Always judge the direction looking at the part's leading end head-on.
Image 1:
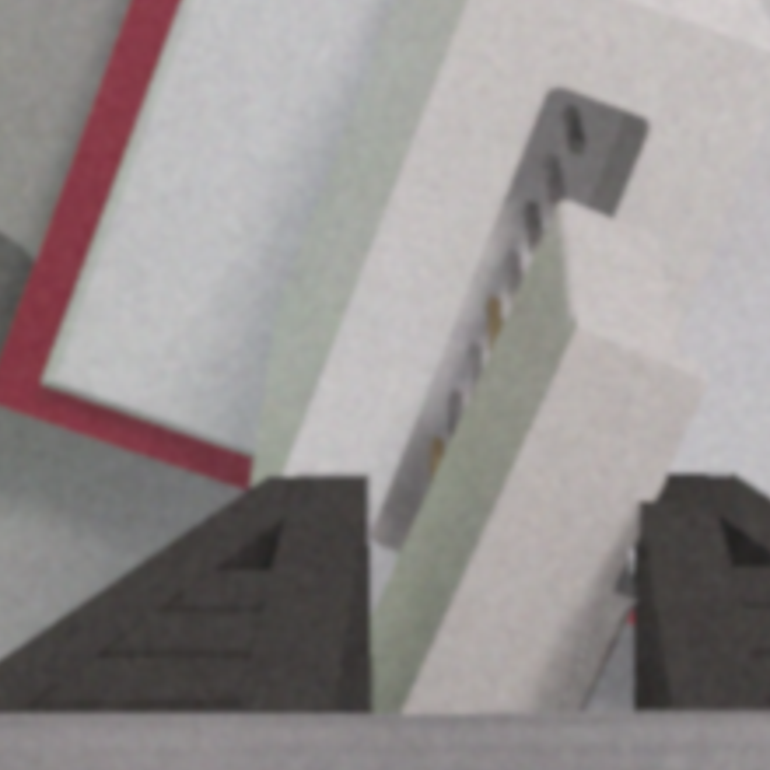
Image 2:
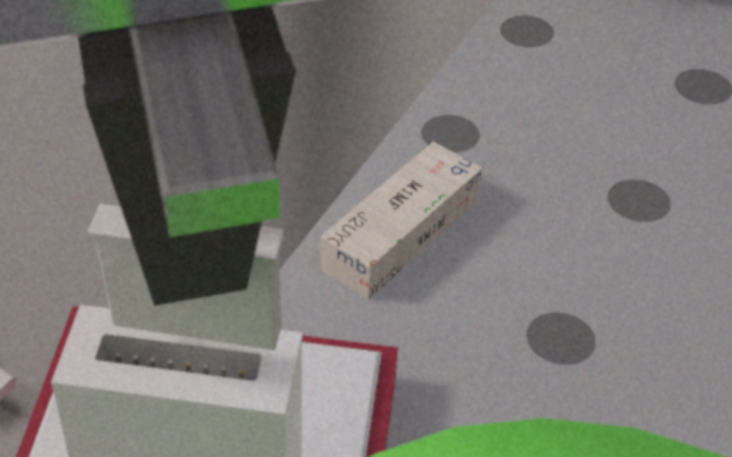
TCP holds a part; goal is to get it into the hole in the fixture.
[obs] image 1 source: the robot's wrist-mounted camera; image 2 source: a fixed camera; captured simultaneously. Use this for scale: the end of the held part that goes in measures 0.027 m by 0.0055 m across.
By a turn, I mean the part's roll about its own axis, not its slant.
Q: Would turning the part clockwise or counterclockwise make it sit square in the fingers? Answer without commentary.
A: Clockwise
